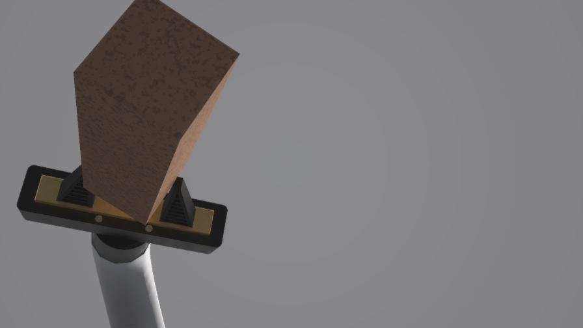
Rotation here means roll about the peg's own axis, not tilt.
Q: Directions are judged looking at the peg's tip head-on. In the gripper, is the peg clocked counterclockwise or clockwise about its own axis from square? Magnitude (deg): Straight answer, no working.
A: Clockwise, 21°

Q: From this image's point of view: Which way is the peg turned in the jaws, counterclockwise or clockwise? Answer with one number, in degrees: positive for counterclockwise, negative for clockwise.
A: -21

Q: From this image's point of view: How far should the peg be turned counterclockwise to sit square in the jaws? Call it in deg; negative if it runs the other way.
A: 21
